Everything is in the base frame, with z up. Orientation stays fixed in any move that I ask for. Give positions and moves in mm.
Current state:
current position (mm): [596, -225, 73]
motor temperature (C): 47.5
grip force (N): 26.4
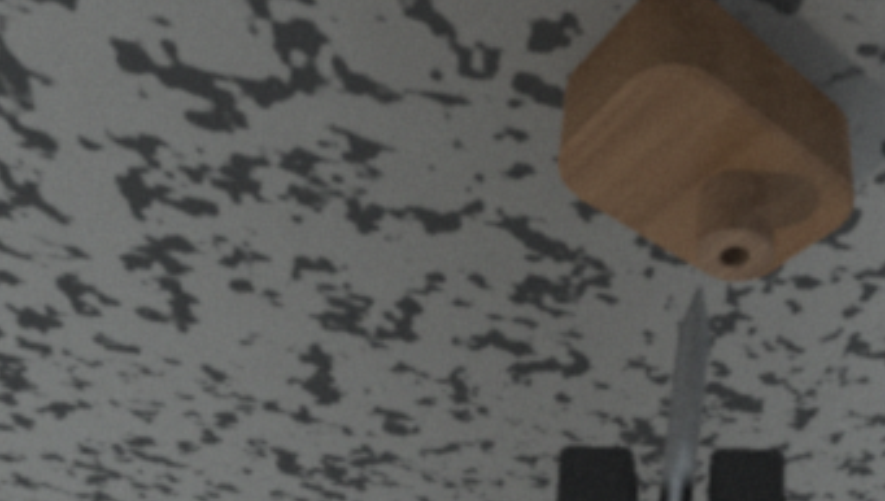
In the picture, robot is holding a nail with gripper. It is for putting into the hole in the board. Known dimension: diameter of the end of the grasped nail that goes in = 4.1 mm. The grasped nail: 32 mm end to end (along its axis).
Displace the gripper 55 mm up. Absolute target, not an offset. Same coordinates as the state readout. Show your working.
Now at [596, -225, 73]
Move by [0, 0, 55]
x: 596 + 0 = 596
y: -225 + 0 = -225
z: 73 + 55 = 128
Answer: [596, -225, 128]
